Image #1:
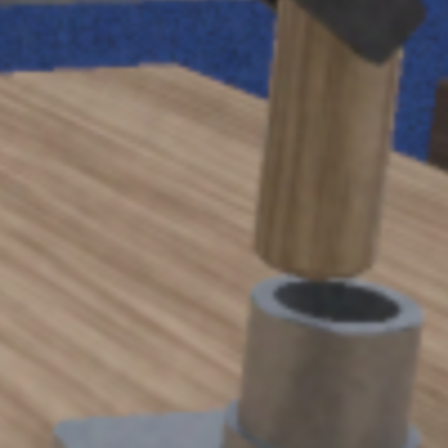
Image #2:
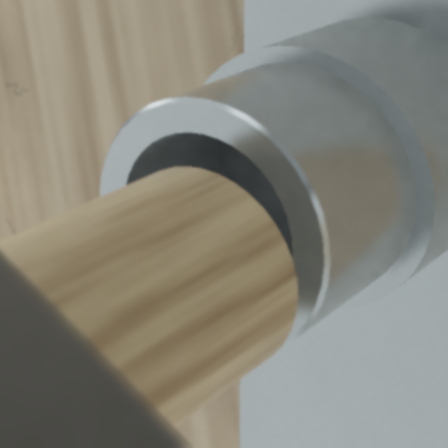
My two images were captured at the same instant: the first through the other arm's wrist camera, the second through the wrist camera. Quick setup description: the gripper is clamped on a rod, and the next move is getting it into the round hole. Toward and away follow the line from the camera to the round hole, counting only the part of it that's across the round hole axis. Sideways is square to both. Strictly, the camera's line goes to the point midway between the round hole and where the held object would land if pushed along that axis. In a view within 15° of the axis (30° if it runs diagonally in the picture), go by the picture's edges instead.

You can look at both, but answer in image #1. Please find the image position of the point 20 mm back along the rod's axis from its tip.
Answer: [326, 143]
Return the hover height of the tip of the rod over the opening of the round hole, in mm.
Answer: 6
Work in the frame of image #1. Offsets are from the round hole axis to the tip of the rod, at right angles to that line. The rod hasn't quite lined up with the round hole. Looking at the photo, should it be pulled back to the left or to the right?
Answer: It should be pulled back to the right.
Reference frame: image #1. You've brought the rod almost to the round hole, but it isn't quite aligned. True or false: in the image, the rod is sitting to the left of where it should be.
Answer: True
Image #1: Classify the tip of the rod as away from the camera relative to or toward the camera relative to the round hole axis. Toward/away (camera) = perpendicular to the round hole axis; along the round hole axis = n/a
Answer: toward
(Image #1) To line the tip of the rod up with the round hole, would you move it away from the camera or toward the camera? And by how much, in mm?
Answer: 2 mm away
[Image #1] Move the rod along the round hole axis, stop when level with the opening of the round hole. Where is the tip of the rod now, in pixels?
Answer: [307, 301]
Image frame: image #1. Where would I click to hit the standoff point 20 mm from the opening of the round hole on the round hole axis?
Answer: [351, 182]
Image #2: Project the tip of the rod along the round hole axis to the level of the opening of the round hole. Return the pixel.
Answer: [246, 242]
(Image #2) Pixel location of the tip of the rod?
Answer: [213, 260]
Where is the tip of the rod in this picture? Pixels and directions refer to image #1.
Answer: [312, 264]
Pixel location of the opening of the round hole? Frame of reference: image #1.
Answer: [336, 301]
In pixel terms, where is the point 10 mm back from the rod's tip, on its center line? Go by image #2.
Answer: [156, 293]
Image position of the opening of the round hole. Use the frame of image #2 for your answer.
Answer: [203, 226]
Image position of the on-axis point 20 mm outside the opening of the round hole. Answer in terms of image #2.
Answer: [88, 286]
